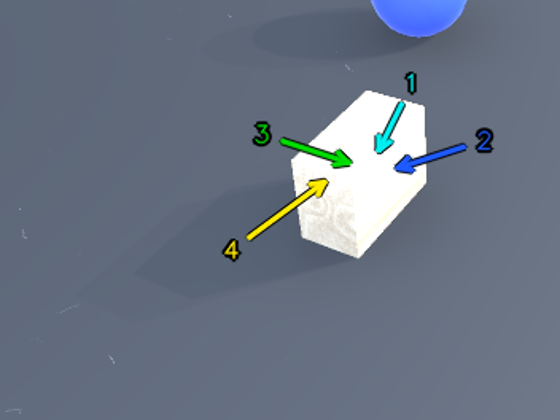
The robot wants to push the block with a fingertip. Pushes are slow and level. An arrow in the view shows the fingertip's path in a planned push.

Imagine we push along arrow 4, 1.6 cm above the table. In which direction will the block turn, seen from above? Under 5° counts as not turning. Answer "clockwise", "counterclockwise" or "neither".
clockwise
